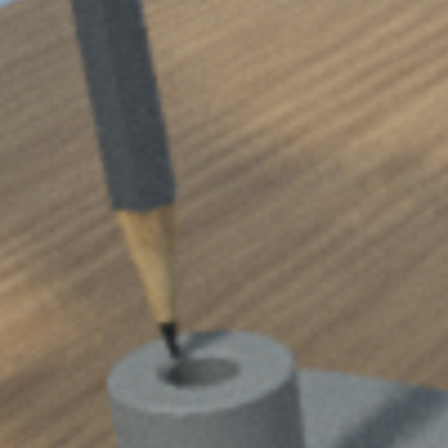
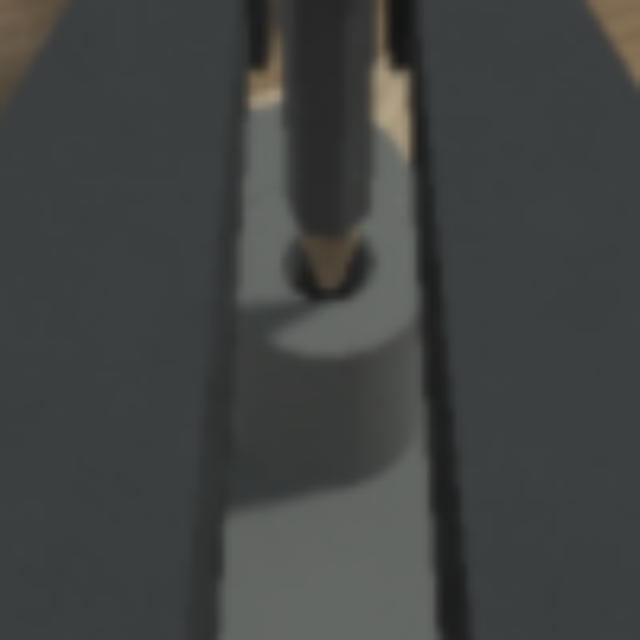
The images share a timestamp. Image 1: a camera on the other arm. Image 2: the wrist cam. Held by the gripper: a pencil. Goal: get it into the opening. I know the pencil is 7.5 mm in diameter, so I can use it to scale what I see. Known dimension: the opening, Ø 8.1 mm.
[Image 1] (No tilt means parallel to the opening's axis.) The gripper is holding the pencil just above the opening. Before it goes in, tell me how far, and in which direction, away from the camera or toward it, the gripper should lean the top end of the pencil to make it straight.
3 degrees, toward the camera

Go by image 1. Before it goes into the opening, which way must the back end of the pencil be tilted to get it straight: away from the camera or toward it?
The back end must be tilted 3° toward the camera.

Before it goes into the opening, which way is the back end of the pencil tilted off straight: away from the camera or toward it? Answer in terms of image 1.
The back end is tilted 3° away from the camera.

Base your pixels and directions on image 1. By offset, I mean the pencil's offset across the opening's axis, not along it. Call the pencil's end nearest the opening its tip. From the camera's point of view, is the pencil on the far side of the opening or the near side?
The far side

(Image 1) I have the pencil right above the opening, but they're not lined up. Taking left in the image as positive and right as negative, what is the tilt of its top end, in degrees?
2°

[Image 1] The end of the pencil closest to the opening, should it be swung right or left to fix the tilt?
It should be swung left.

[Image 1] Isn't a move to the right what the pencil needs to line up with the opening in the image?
Yes
